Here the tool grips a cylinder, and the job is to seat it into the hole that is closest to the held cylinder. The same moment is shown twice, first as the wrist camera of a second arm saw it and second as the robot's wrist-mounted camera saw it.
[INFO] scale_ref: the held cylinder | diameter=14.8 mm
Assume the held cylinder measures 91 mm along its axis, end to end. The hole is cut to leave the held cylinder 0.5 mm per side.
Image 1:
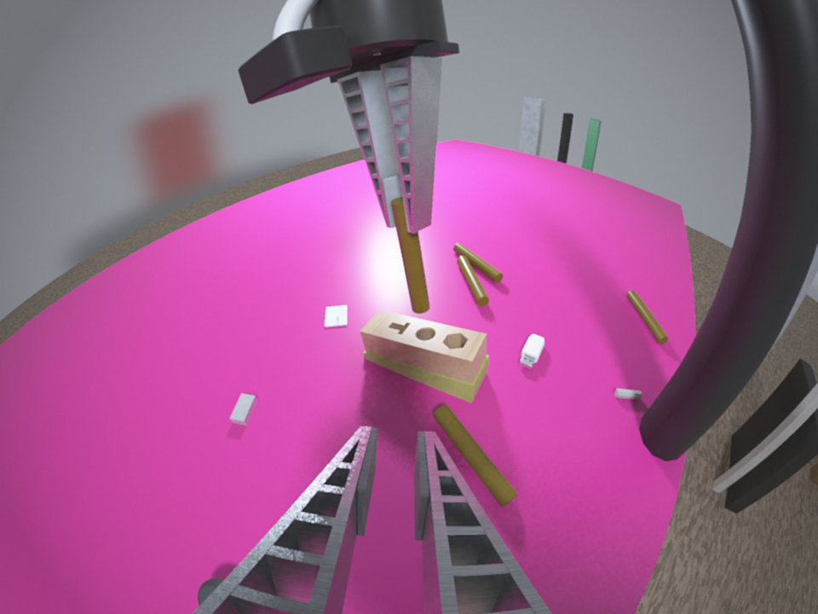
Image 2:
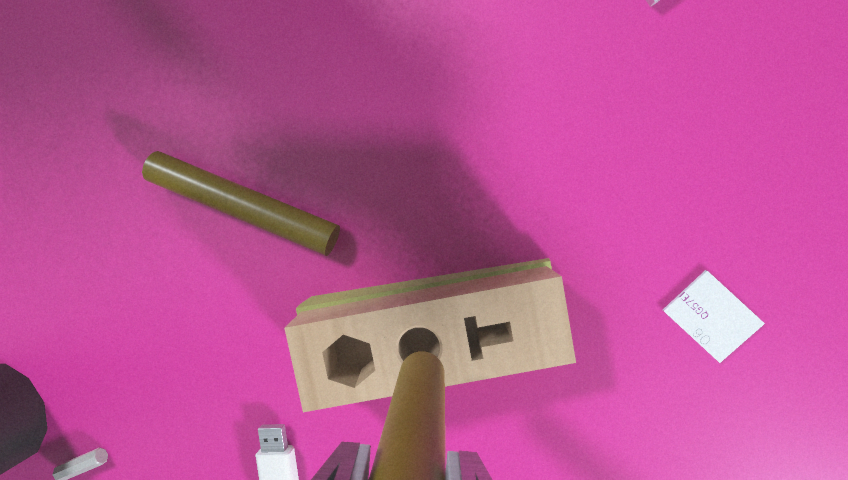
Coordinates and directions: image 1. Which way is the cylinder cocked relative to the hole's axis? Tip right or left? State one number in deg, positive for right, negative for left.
1.5
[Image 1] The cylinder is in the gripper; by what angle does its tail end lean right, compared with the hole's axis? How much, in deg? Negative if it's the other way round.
-1.5
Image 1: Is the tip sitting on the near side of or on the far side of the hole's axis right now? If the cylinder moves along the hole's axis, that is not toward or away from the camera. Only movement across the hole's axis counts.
Far side
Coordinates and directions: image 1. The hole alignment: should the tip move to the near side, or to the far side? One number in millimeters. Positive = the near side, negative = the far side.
1.3
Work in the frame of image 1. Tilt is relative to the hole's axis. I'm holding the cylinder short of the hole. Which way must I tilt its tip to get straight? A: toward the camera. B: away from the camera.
A
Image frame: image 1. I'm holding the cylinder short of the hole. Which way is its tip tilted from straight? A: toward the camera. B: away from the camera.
B
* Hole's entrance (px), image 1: (425, 333)
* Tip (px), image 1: (420, 307)
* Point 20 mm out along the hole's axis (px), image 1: (422, 314)
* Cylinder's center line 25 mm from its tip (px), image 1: (416, 282)
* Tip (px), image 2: (422, 373)
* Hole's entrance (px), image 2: (419, 348)
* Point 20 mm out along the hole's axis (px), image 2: (417, 366)
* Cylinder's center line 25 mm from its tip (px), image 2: (418, 399)
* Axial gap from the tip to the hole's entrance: 26.0 mm
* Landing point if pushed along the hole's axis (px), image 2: (423, 349)
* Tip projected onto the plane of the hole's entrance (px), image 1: (424, 332)
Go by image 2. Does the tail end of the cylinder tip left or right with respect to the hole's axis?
Left
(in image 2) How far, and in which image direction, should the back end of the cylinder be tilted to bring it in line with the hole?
1.6° to the right
